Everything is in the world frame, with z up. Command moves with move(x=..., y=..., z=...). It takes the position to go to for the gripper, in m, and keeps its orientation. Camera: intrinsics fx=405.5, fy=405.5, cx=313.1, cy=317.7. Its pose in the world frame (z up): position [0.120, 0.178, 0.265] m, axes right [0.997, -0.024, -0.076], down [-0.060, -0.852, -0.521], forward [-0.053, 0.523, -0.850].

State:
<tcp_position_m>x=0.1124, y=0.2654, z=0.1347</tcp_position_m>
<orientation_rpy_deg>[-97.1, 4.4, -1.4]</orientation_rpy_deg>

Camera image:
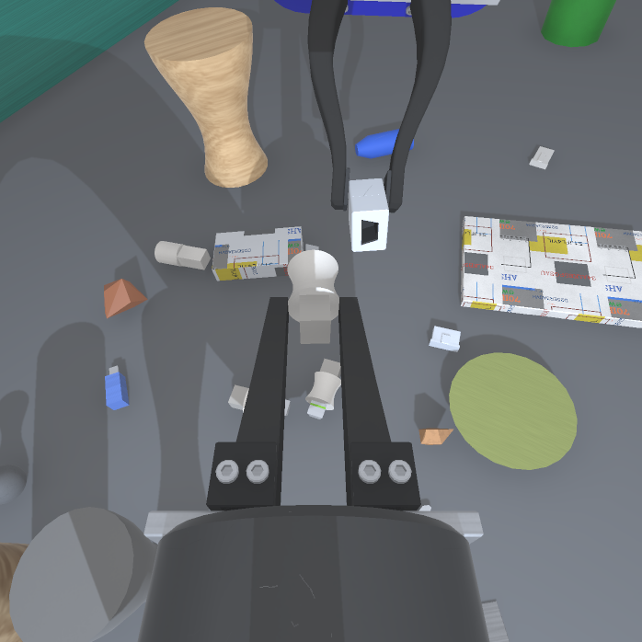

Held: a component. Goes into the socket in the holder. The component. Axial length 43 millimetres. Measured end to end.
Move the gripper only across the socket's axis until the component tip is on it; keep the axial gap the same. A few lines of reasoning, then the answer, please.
Now at x=0.1124, y=0.2654, z=0.1347
Move by x=0.0258, y=0.0001, z=0.0007
x: 0.1124 + 0.0258 = 0.1382
y: 0.2654 + 0.0001 = 0.2655
z: 0.1347 + 0.0007 = 0.1354
Answer: move(x=0.1382, y=0.2655, z=0.1354)
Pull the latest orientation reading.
[-97.1, 4.4, -1.4]
